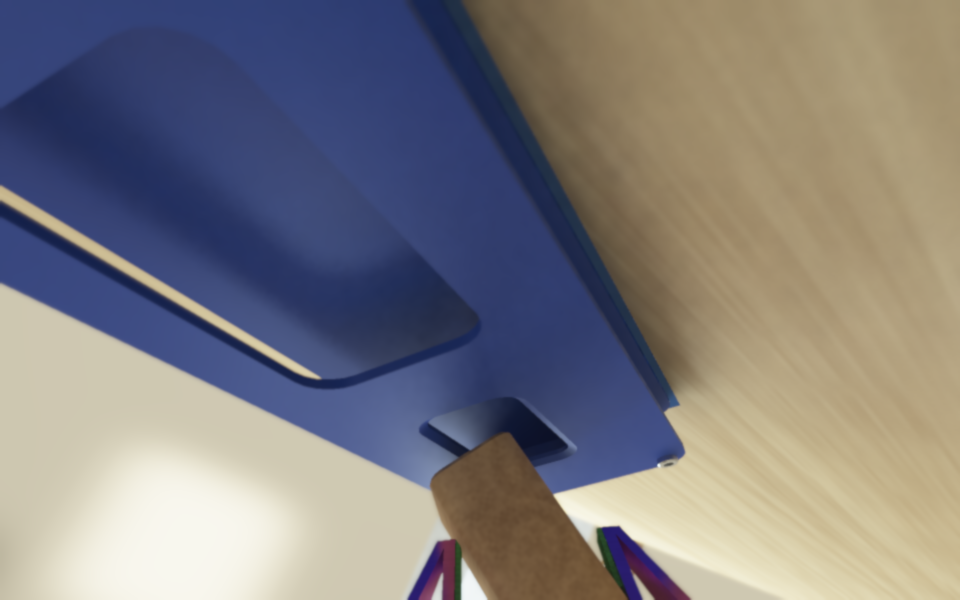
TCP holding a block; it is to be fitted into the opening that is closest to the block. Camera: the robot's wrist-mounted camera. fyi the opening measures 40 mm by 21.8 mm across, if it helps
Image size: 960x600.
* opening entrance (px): (503, 441)
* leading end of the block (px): (471, 477)
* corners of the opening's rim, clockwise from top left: (420, 426), (511, 397), (574, 453), (497, 474)
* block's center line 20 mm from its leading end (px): (518, 551)
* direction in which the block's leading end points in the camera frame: [-0.54, -0.70, 0.47]
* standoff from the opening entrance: 5.0 mm
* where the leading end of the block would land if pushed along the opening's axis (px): (468, 458)
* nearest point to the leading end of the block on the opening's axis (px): (506, 461)
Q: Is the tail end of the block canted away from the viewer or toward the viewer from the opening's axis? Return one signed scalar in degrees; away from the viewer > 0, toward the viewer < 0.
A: 3
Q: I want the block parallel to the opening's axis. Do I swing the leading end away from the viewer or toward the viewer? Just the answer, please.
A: away
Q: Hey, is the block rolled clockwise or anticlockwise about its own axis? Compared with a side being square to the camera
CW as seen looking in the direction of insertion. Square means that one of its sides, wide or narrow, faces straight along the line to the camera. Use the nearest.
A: clockwise
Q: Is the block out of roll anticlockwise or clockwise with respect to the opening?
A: clockwise
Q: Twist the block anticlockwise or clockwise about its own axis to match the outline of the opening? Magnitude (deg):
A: 24° anticlockwise
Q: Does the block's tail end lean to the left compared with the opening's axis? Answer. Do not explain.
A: no
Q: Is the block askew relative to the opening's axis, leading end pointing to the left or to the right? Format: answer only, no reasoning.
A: left
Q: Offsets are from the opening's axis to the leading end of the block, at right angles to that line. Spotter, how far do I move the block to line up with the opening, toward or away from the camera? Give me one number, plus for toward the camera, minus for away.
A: +7.9 mm
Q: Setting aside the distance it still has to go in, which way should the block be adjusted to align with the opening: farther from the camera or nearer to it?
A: Nearer
